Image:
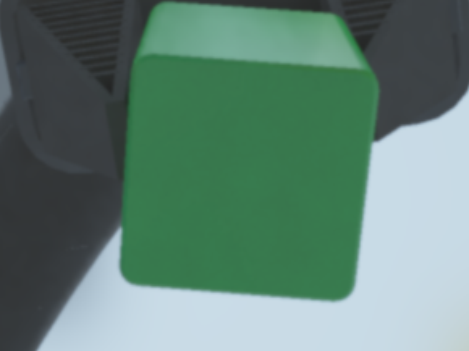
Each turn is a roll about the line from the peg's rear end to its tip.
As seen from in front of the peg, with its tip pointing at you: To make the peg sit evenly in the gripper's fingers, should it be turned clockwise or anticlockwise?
anticlockwise
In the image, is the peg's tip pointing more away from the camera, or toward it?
toward
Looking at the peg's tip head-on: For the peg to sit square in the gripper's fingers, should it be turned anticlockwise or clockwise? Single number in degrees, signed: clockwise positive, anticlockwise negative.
-13
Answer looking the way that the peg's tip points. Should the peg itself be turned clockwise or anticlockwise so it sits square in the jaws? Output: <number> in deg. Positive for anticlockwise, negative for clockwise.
-13
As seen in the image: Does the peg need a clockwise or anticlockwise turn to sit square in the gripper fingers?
anticlockwise
